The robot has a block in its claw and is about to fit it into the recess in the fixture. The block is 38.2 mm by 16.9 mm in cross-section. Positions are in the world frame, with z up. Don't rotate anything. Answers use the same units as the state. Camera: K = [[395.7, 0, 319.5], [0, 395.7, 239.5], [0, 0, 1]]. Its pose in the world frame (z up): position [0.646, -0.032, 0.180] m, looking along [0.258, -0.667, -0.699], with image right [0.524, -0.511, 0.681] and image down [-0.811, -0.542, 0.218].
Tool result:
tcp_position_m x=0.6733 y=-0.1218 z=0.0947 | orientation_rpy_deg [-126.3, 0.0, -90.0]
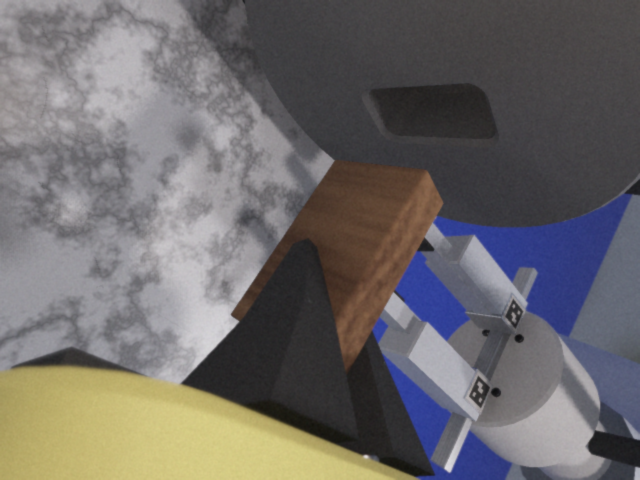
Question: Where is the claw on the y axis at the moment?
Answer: -0.1218 m
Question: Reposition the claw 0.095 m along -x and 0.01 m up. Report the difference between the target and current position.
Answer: x=-0.0950 y=0.0000 z=0.0100
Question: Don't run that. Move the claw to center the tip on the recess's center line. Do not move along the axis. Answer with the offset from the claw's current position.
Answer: x=0.0000 y=0.0000 z=0.0000
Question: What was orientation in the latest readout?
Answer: [-126.3, 0.0, -90.0]
